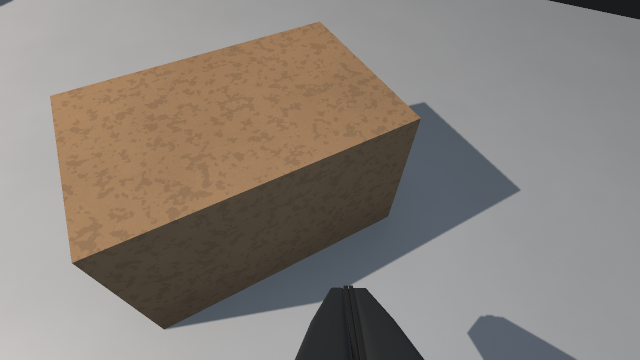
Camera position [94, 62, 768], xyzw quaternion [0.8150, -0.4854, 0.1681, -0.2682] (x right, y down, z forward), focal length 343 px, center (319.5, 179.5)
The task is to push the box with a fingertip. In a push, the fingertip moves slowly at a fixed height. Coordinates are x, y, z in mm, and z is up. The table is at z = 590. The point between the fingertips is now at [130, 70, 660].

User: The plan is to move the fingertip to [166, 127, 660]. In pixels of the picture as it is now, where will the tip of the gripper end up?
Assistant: [260, 155]

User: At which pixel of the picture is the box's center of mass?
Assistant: [246, 166]

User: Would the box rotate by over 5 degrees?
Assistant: No.

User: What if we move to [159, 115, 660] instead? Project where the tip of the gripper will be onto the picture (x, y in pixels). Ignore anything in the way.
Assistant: [274, 178]

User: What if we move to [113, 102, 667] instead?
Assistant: [226, 286]
